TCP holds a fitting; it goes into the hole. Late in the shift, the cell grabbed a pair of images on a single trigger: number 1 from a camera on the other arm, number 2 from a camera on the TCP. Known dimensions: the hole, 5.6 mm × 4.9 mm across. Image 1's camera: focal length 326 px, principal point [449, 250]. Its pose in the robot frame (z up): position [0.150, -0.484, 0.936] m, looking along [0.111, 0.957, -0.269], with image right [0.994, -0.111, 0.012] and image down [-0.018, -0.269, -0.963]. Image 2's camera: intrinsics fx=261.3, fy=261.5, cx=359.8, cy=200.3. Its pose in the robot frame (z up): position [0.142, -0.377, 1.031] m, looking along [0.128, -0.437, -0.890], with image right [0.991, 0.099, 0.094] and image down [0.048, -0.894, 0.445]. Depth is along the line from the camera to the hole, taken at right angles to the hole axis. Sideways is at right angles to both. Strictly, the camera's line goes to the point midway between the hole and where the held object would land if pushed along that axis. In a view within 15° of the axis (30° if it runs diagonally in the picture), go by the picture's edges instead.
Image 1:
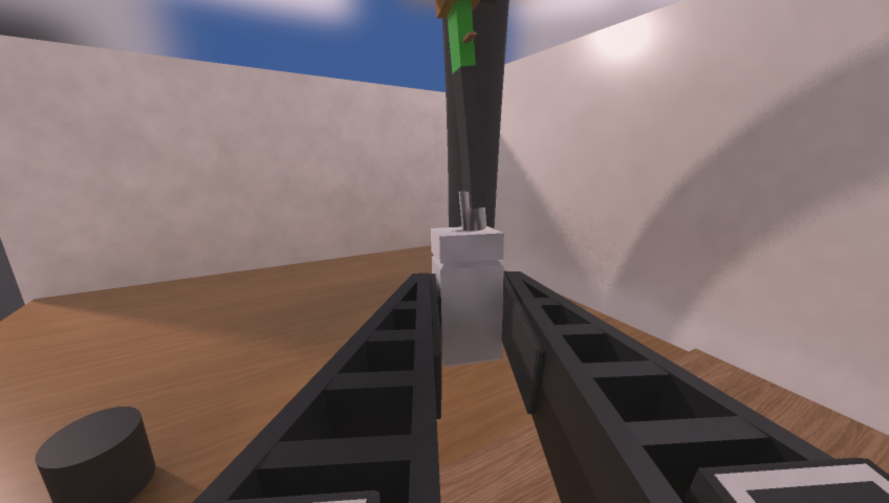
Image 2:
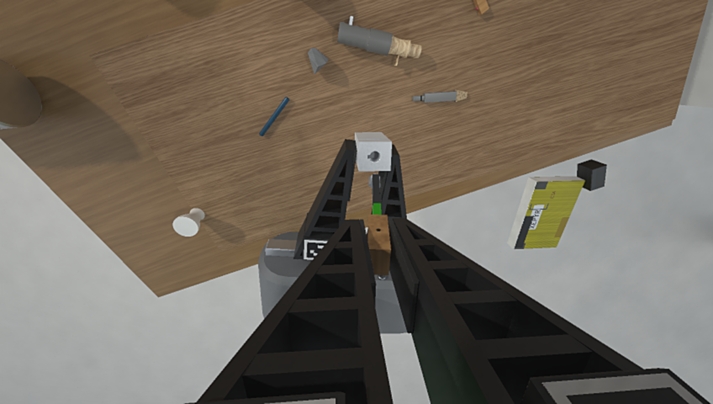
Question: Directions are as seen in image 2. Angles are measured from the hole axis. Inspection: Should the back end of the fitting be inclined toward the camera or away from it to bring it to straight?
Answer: The back end should be inclined 3° toward the camera.

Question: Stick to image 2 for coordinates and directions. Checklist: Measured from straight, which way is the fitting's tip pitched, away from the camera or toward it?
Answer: The tip is pitched 3° toward the camera.

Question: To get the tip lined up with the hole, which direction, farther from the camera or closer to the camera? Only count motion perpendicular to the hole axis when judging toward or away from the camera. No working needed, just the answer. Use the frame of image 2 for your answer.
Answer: closer

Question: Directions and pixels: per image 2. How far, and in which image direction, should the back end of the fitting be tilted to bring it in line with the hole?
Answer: 9° to the right

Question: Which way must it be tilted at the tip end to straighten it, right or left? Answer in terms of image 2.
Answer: left
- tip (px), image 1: [476, 228]
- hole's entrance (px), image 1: [465, 230]
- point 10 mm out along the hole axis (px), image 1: [464, 187]
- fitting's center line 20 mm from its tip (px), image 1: [467, 126]
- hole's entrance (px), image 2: [375, 156]
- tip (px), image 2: [375, 177]
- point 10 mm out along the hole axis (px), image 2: [378, 162]
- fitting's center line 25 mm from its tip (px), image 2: [376, 205]
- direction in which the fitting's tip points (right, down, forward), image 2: [0.03, -0.48, 0.88]
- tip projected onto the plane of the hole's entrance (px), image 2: [374, 176]
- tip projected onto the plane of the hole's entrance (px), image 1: [476, 236]
